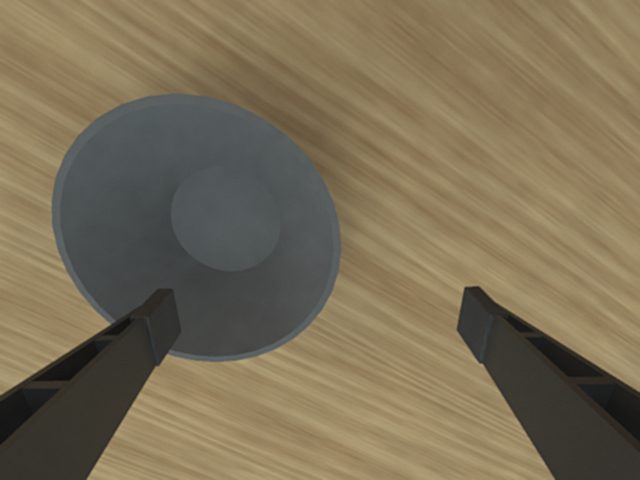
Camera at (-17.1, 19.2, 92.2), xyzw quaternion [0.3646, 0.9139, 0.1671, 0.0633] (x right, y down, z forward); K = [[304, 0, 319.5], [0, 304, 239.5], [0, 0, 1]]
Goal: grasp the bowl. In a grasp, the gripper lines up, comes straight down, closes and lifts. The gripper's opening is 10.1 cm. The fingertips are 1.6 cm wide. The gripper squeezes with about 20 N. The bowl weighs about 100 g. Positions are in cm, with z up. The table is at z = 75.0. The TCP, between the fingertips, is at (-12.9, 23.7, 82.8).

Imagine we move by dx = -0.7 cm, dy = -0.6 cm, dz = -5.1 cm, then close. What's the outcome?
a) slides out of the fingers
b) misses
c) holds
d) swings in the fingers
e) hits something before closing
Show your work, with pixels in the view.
Open fingertips: (219, 237) and (419, 236)
Their height above the table: 2.8 cm
Way in: clear.
The fingers overlap it by 1.8 cm from their tips.
Width at the pads: 1.4 cm
Once gripped, the pads press on it about 35° from head-on.
Weight: about 100 g
Center of mass: (217, 231), 5.6 cm horizontally from the middle of where it's gripped
That's more twist than the pads can resist.
Answer: d
